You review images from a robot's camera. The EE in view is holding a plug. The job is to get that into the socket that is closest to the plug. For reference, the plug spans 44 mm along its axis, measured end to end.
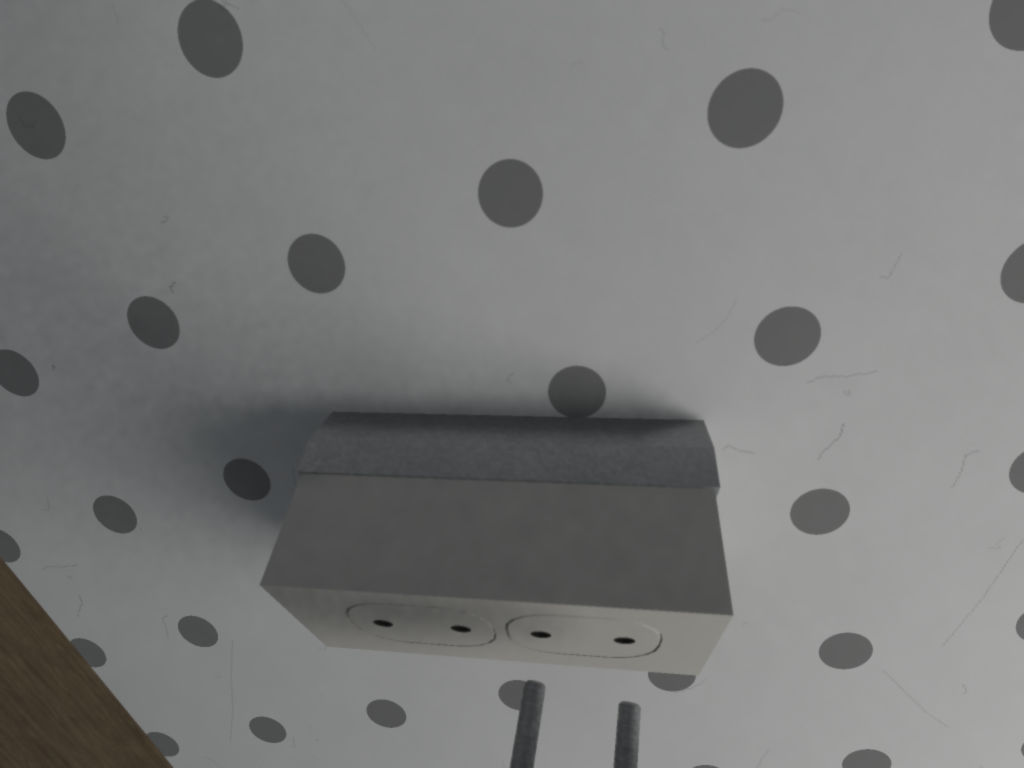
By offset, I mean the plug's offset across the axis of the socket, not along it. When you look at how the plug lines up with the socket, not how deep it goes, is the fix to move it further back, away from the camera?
Yes

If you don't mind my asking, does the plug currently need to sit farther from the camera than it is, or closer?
farther

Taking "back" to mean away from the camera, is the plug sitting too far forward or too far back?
too far forward

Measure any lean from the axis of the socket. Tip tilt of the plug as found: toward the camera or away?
As found, the tip is tilted 2° toward the camera.

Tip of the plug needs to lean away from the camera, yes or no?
Yes

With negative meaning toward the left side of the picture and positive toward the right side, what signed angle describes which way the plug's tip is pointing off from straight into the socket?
+6°
